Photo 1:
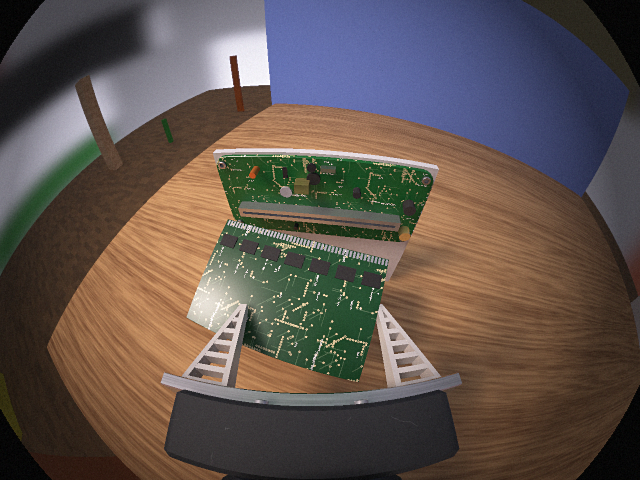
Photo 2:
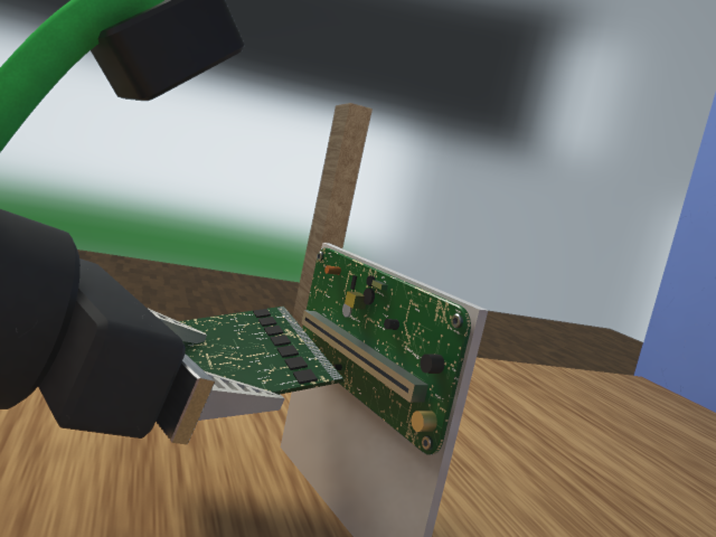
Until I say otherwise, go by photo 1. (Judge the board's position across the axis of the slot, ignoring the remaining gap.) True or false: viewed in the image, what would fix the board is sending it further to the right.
True
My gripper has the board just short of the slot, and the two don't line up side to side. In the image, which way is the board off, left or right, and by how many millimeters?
Left, 6.4 mm
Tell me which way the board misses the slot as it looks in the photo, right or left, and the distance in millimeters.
Left, 6.4 millimeters
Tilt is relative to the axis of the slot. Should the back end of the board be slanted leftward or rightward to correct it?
It should be slanted rightward.
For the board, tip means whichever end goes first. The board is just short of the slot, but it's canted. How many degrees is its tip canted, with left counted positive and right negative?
-7°
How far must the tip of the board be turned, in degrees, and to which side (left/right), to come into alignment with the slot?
7 degrees, left
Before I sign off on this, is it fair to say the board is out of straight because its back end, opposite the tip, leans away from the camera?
Yes
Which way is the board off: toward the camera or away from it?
Toward the camera, 1.7 mm.
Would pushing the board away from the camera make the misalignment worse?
No
